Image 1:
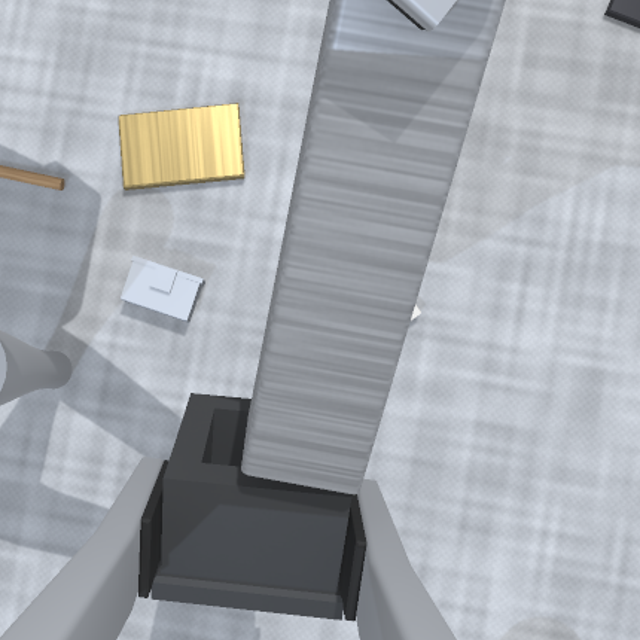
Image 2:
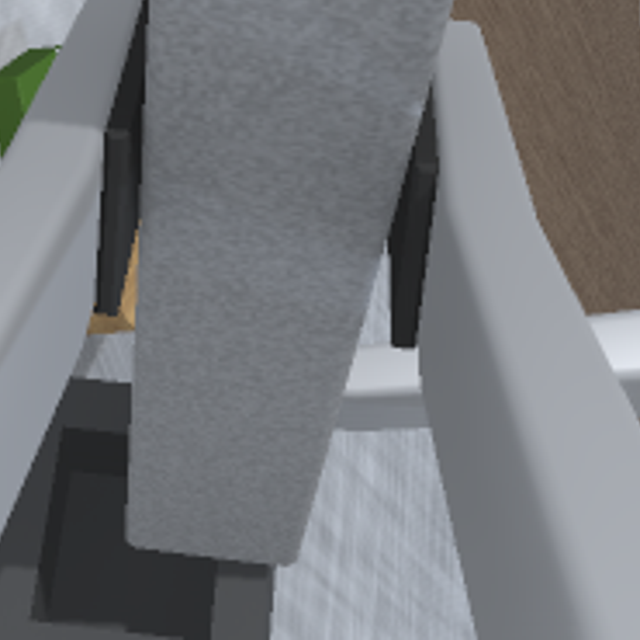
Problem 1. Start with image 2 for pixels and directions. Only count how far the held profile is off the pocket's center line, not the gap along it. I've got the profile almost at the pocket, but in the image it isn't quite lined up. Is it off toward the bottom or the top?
top
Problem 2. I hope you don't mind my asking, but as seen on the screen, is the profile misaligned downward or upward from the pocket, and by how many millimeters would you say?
Upward, 6.1 mm
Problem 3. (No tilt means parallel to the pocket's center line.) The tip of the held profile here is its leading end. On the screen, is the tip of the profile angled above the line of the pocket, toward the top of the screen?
No
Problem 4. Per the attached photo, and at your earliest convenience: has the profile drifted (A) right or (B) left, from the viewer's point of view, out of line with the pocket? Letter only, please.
A
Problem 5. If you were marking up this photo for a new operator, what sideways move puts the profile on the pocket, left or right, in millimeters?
Left, 10.1 mm
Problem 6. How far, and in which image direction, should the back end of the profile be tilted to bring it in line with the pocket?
2° to the left
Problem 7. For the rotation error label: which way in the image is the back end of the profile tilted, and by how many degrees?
Right, 2°
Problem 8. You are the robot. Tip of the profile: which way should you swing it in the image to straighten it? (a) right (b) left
a
